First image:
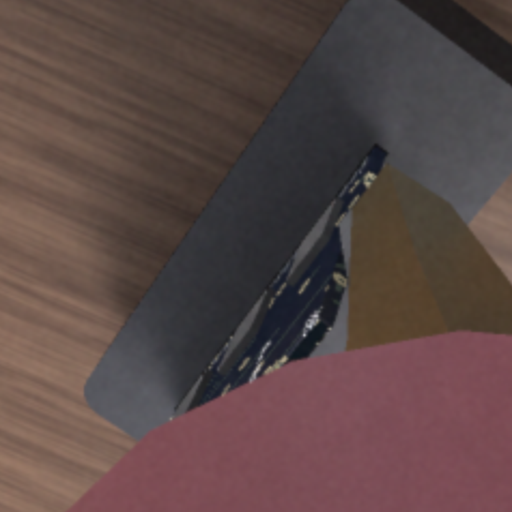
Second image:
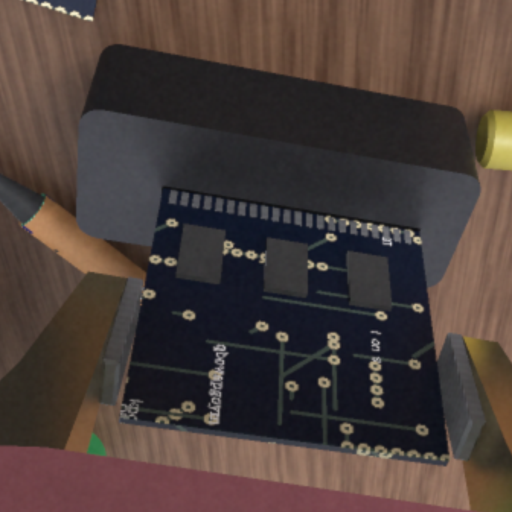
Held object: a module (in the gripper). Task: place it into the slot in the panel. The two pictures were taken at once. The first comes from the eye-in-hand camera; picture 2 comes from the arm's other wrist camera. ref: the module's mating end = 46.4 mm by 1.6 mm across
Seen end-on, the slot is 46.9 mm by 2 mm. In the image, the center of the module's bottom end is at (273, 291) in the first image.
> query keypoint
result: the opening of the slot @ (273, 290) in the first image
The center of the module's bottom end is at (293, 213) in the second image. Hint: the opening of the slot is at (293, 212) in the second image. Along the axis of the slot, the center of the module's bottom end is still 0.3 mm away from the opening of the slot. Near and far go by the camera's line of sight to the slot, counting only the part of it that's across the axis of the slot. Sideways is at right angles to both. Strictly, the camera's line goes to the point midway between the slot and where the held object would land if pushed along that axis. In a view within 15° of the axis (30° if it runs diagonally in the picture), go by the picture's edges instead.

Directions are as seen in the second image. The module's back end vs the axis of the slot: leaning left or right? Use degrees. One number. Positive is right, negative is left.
0
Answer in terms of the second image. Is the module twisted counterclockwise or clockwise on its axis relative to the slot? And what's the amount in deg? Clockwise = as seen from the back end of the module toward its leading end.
0 degrees
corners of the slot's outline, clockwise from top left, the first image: (375, 142), (389, 152), (186, 417), (174, 409)
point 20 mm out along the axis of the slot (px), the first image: (244, 358)
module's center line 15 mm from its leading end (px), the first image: (252, 340)
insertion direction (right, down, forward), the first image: [0.19, -0.50, 0.85]
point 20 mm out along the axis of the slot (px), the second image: (292, 288)
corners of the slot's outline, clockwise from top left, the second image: (162, 185), (421, 228), (417, 237), (161, 195)
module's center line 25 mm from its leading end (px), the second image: (290, 311)
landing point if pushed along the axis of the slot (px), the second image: (293, 212)
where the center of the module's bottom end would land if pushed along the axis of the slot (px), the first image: (273, 290)
